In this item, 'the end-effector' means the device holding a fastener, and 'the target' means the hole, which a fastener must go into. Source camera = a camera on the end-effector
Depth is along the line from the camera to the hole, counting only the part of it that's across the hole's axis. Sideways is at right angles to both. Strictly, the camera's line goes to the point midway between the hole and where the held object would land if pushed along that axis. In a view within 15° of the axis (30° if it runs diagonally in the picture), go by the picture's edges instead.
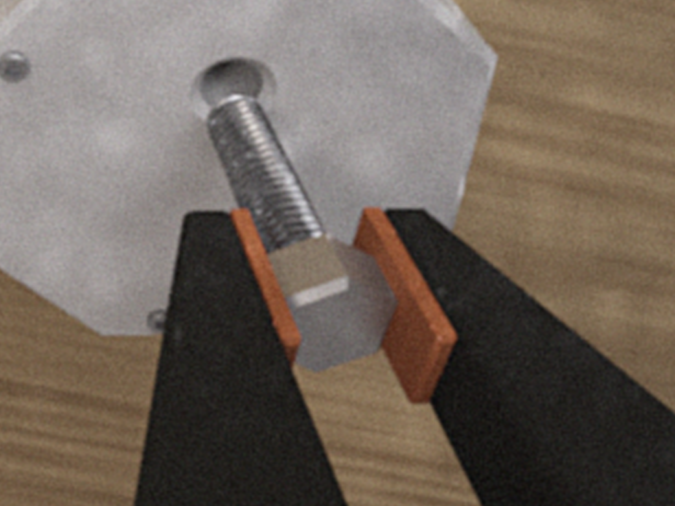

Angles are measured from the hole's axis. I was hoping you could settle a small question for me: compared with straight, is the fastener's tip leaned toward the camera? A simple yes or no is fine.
Yes
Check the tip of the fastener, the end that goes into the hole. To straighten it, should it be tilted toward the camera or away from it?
Away from it
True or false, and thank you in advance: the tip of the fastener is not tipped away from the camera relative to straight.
True
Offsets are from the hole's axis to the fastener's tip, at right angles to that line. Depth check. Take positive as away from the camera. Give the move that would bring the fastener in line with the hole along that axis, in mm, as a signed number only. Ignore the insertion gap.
-2.0
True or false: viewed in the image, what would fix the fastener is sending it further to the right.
True
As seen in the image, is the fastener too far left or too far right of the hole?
Too far left
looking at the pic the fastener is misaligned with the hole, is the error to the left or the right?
to the left
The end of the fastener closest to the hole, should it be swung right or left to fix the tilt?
It should be swung right.
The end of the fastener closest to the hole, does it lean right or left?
It leans left.
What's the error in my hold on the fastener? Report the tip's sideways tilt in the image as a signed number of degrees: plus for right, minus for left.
-4°
